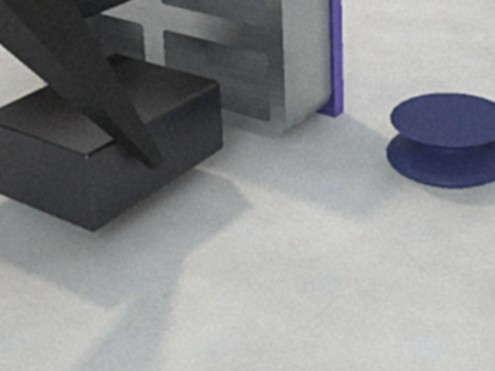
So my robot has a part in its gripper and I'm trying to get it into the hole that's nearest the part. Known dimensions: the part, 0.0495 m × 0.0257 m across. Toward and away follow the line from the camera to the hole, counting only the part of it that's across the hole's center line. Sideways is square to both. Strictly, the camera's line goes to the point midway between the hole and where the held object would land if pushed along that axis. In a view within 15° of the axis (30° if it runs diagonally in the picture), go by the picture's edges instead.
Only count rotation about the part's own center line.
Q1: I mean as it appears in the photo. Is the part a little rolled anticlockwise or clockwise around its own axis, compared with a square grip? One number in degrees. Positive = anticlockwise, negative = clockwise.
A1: -20
